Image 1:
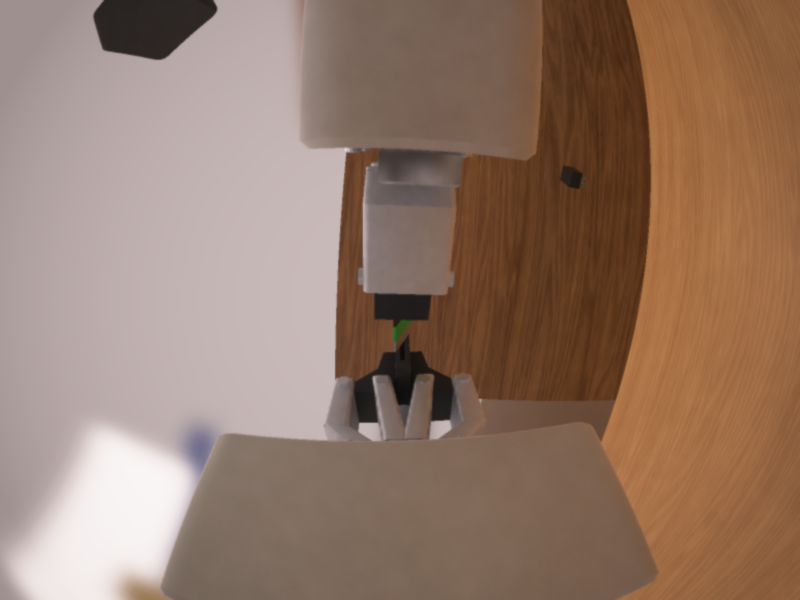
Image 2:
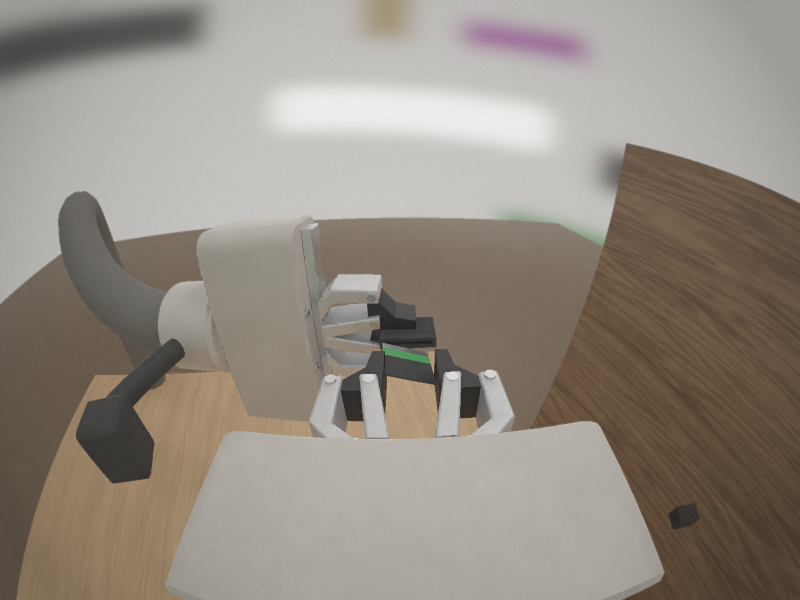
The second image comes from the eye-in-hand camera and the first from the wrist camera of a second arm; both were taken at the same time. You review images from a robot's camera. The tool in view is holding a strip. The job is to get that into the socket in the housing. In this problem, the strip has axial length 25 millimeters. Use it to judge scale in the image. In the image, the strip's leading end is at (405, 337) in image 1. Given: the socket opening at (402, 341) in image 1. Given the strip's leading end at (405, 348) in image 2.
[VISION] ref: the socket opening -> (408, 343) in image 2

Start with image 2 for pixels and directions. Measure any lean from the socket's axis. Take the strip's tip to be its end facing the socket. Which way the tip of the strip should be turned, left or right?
It should be turned to the right.
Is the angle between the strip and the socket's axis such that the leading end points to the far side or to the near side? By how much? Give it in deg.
0°
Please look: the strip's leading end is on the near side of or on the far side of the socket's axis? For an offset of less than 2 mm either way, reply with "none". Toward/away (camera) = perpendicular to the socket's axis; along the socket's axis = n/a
none
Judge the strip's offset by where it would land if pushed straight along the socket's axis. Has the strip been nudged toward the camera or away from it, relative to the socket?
Away from it
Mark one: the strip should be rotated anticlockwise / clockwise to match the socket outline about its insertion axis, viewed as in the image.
anticlockwise
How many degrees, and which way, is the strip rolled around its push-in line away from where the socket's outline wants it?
20° clockwise.
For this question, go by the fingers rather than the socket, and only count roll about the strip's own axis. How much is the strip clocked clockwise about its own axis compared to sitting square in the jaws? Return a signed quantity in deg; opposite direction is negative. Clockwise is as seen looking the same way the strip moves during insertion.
20
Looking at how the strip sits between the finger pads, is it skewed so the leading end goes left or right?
Left
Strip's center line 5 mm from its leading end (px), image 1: (404, 326)
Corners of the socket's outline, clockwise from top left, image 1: (399, 326), (403, 325), (405, 359), (400, 359)
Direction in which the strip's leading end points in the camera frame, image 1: [0.03, 0.93, 0.36]
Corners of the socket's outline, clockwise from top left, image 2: (383, 342), (432, 341), (432, 344), (383, 345)
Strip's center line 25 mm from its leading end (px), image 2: (411, 379)
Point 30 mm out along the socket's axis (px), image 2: (408, 380)
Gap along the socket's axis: 0.0031 m
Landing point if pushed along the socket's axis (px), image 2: (405, 345)
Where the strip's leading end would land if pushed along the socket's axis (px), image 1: (405, 343)
